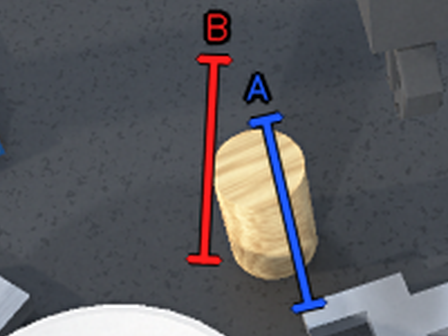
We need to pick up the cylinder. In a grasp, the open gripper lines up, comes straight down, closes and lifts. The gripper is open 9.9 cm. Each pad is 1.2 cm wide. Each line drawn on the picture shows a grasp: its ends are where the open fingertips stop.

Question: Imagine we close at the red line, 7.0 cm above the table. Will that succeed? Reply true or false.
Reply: false
